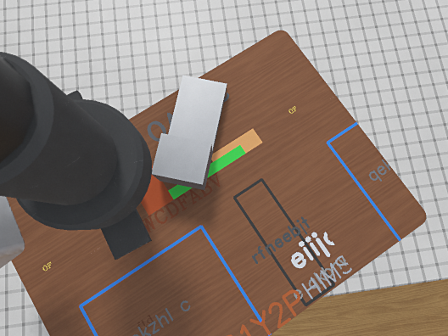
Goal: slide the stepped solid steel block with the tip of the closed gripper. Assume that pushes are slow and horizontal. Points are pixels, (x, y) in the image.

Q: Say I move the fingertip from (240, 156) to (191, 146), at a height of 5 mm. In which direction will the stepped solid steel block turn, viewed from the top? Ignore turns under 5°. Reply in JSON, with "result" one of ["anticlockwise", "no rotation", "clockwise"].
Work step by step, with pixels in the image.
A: In the image, it goes mostly left.
The center of mass is at (189, 143).
The push's line passes through the center of mass.
Pushing left, through the center of mass, slides it with almost no turn.
Answer: {"result": "no rotation"}
